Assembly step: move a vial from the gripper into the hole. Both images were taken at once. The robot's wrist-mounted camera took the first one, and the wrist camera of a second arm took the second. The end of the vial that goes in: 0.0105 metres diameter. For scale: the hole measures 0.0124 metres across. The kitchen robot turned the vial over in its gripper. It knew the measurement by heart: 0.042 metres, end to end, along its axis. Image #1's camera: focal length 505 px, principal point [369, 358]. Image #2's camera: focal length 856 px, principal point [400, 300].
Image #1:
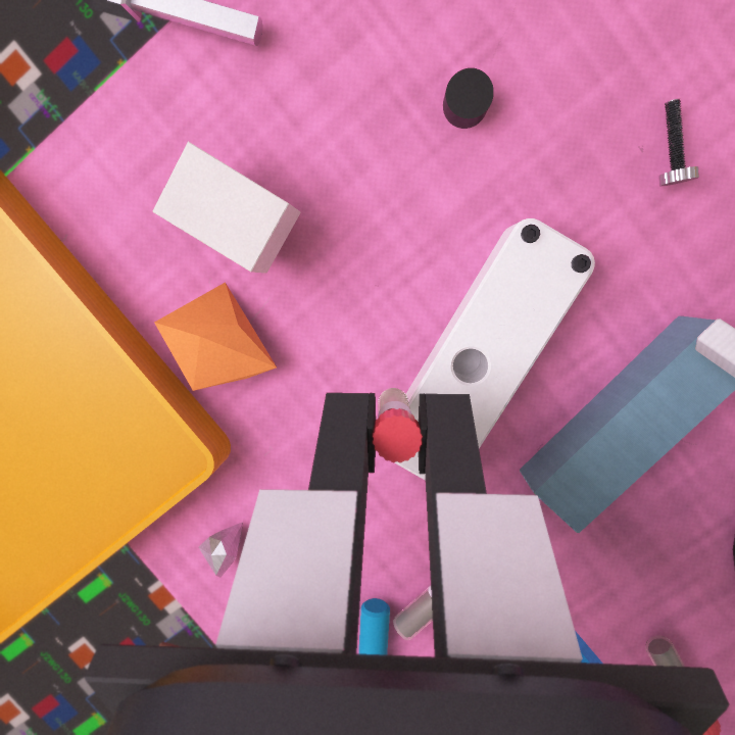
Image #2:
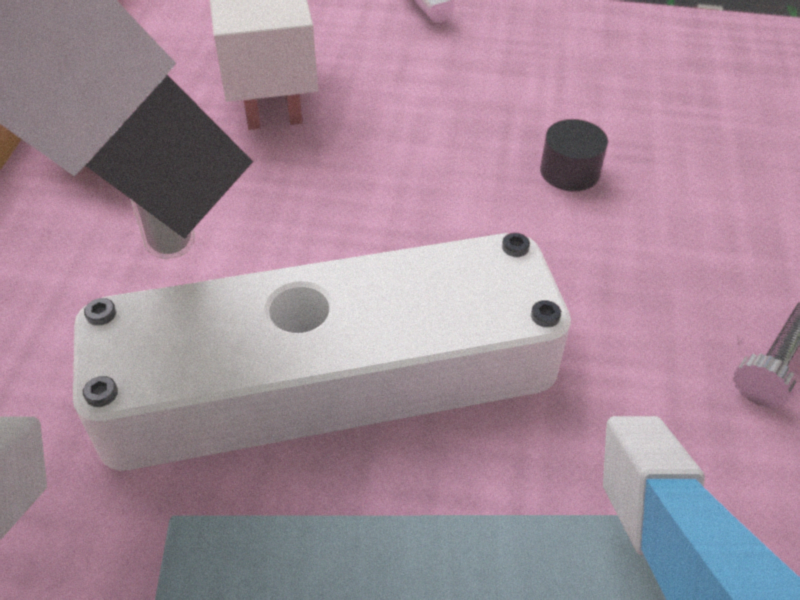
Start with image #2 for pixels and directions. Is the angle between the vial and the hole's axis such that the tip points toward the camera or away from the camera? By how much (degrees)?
2° away
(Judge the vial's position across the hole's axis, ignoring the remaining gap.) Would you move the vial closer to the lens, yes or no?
Yes
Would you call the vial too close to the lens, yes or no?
No
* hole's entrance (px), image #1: [470, 366]
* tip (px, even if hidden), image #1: [393, 402]
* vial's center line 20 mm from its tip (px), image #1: [394, 417]
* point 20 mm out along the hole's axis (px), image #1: [479, 376]
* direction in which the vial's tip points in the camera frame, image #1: [0.02, -0.15, 0.99]
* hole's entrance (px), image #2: [299, 306]
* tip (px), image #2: [170, 242]
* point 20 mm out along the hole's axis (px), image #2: [290, 238]
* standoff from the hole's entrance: 6.3 mm
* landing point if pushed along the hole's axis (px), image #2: [176, 263]
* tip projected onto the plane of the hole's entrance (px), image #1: [393, 398]
